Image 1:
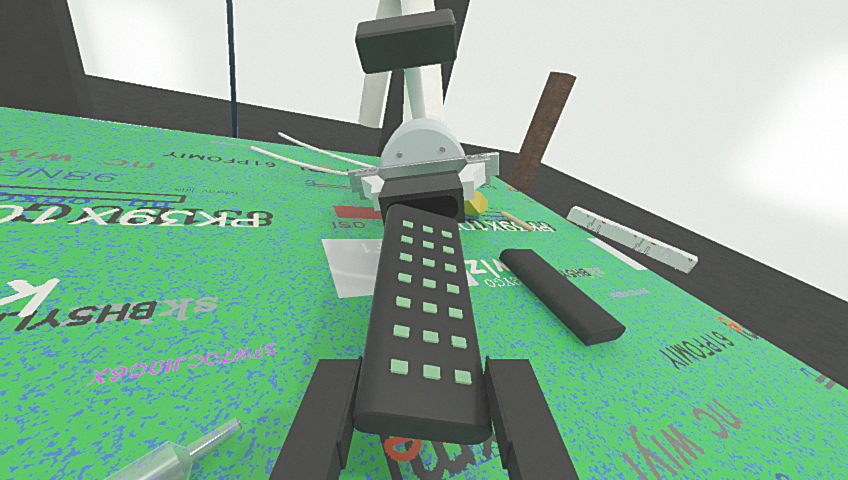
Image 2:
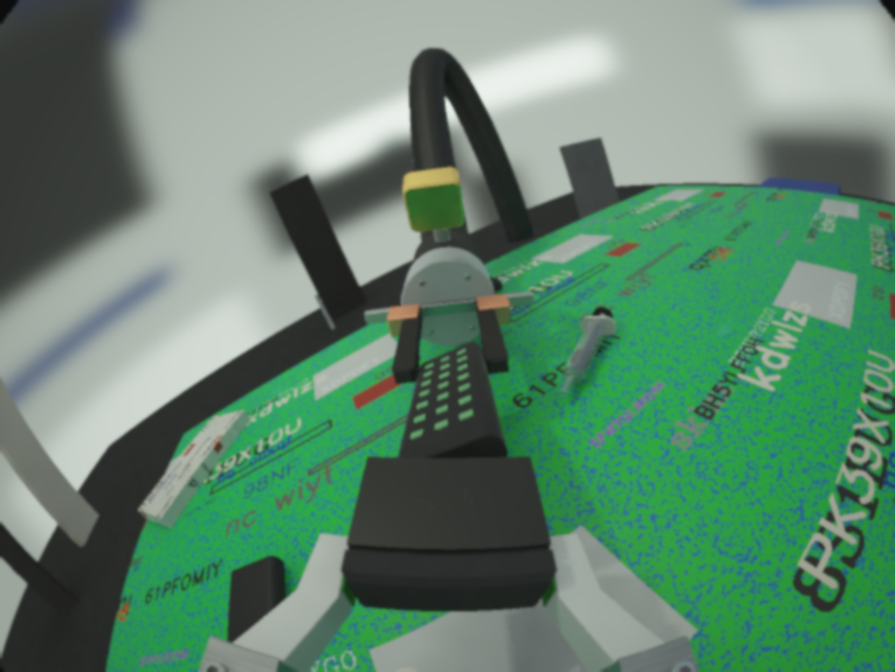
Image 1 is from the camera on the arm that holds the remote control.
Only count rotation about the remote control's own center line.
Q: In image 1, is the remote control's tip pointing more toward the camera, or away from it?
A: Away
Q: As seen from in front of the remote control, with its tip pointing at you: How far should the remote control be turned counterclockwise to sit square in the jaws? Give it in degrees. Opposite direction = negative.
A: -18
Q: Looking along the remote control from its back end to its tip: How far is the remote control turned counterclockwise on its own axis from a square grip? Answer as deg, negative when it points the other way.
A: -18
